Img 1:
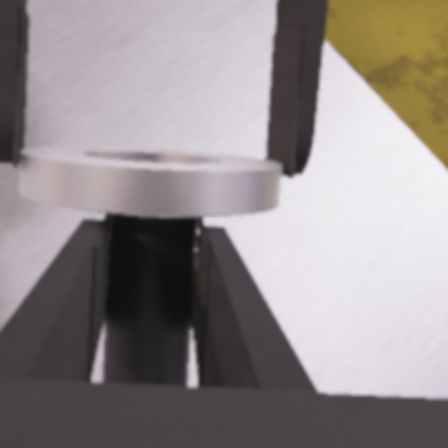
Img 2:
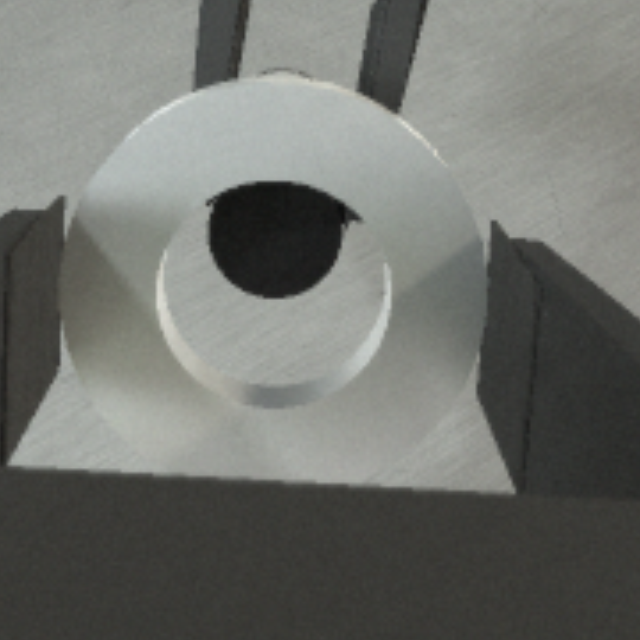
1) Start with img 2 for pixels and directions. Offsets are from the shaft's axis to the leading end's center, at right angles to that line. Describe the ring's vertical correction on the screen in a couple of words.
Move it up
